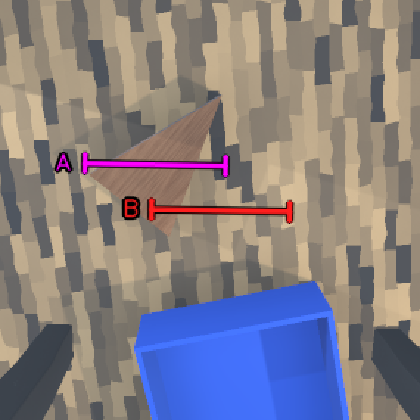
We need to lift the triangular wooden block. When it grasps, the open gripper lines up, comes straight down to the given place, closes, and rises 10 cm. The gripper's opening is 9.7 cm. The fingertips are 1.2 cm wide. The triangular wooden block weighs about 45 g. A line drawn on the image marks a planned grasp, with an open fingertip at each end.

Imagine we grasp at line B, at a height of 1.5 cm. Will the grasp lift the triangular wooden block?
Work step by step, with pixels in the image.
Open fingertips: (151, 209) and (289, 211)
Way in: a finger hits the triangular wooden block at (150, 220).
Answer: No.
